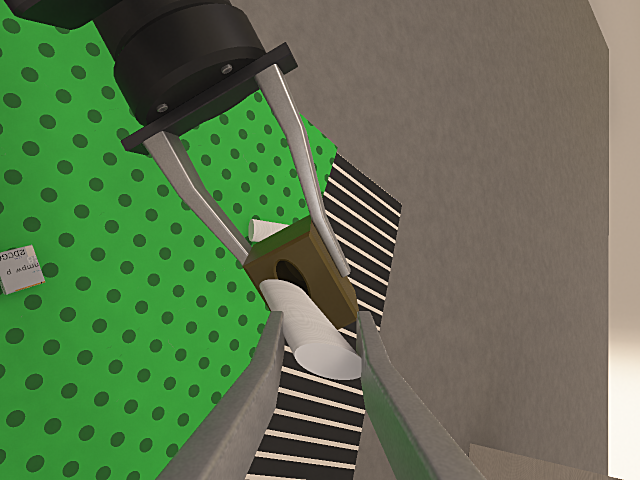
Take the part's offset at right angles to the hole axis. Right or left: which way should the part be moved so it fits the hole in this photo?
right
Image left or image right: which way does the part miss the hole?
Image left
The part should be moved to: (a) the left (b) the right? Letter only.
b
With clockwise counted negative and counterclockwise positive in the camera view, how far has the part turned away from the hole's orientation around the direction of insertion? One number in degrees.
+39°
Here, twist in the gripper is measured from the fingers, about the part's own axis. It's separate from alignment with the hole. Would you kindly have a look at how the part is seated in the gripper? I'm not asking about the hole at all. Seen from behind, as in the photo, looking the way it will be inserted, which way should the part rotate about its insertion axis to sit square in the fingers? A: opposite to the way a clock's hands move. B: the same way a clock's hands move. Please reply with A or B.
A
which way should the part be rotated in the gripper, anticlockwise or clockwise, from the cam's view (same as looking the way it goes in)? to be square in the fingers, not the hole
anticlockwise
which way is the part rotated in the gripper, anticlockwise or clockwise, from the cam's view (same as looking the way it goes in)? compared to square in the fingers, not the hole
clockwise
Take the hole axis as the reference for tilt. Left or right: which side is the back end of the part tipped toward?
Right
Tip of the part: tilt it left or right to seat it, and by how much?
Right by 13°
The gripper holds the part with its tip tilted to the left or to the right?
The tip is tilted to the left.
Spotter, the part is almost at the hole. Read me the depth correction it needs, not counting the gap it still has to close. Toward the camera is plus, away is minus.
+1.7 mm
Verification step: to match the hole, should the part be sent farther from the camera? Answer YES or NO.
NO
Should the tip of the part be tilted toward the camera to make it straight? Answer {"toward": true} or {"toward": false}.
{"toward": true}
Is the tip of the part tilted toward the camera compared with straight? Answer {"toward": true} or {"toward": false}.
{"toward": false}
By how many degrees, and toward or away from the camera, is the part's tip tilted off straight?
9 degrees, away from the camera.
